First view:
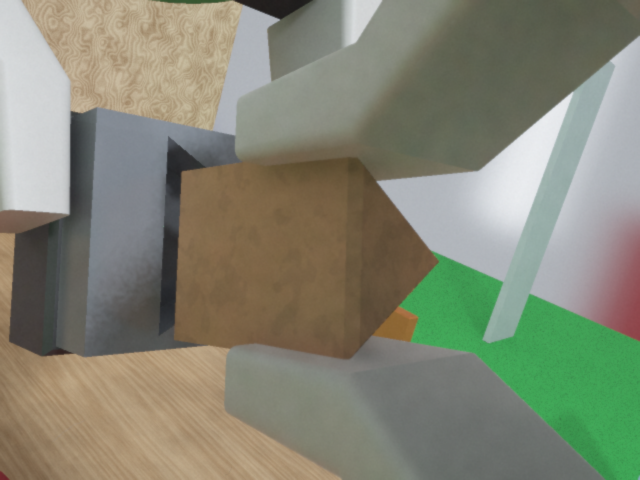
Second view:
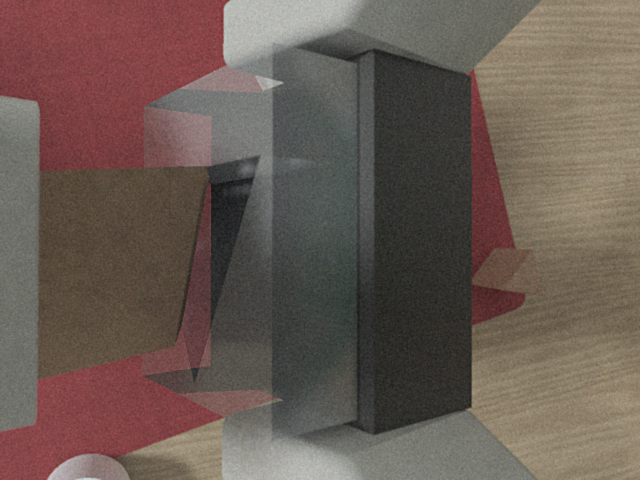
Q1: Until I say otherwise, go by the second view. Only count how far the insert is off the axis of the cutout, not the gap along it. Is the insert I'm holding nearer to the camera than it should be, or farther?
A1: It's farther than it should be.

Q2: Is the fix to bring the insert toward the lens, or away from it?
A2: Toward the lens, 3 mm.

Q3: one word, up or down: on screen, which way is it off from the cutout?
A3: up

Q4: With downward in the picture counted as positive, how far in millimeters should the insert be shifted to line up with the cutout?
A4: +1 mm

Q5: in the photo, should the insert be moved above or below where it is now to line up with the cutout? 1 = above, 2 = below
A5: 2

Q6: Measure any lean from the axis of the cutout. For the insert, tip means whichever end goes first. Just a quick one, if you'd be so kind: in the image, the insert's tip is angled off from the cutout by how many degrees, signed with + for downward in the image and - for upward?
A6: -6°

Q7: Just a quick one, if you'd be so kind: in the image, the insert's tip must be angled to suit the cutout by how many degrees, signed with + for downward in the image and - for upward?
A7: +6°

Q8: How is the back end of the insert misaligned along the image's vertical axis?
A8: Tilted down

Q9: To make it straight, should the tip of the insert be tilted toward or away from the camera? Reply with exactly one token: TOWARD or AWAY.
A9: TOWARD

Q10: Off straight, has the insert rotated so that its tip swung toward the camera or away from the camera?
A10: Away from the camera
